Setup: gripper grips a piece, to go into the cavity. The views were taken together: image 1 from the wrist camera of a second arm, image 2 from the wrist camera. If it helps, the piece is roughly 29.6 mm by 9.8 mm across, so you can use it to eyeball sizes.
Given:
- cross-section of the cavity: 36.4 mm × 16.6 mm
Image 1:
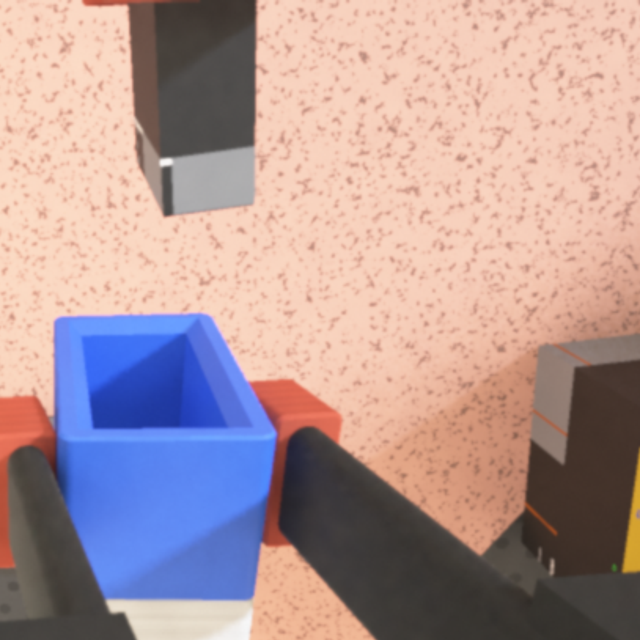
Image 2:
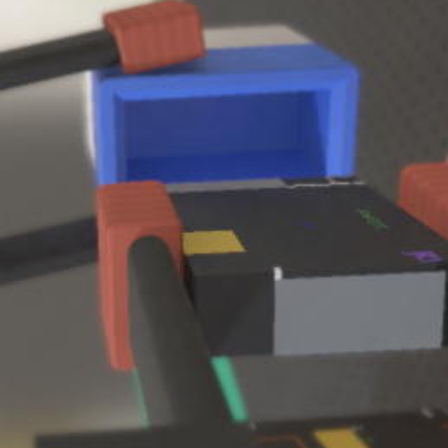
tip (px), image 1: (188, 181)
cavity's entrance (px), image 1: (146, 365)
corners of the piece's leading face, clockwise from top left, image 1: (136, 163), (208, 152), (255, 205), (162, 218)
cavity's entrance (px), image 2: (229, 143)
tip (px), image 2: (254, 210)
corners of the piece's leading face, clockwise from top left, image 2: (156, 184), (352, 174), (350, 237), (157, 246)
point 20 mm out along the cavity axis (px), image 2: (255, 177)
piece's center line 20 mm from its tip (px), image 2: (282, 246)
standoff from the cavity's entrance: 25.0 mm
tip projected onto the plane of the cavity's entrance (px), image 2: (222, 164)
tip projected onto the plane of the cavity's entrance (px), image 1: (175, 368)

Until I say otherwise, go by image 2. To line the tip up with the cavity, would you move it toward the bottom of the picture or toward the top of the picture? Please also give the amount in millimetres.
up, 3.8 mm

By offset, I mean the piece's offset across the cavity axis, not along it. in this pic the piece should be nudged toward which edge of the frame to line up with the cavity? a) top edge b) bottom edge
a

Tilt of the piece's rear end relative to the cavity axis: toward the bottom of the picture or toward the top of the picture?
up

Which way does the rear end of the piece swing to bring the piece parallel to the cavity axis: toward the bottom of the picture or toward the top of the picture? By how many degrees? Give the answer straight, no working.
down, 6°

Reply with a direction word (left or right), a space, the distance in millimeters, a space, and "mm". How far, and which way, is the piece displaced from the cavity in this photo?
left 1.1 mm

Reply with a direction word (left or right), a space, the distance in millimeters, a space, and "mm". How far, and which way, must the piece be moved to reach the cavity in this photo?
right 1.1 mm

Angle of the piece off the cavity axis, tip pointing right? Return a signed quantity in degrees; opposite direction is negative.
3

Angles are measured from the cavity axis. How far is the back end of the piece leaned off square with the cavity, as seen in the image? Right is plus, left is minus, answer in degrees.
-3°

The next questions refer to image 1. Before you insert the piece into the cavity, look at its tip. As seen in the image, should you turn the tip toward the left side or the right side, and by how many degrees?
The left side, 6 degrees
